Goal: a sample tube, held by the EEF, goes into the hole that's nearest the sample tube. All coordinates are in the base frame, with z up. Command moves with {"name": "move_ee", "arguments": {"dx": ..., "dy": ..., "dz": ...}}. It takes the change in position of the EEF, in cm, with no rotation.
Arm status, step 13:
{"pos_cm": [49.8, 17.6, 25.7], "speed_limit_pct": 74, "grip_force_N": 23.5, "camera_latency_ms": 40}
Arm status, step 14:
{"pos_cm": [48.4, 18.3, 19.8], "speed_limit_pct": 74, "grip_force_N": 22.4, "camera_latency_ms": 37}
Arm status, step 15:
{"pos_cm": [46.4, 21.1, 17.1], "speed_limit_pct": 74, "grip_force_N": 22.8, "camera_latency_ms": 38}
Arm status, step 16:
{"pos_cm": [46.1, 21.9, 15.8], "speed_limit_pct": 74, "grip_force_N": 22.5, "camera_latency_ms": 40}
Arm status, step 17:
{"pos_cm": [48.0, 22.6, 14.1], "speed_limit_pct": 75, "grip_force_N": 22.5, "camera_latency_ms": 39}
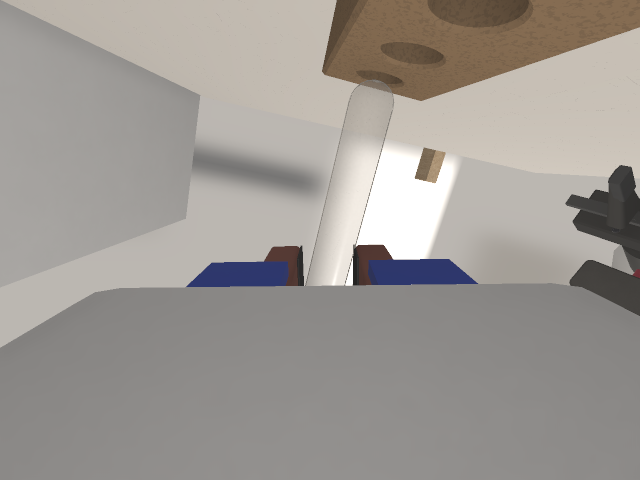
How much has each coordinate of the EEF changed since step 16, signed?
[1.9, 0.7, -1.7]
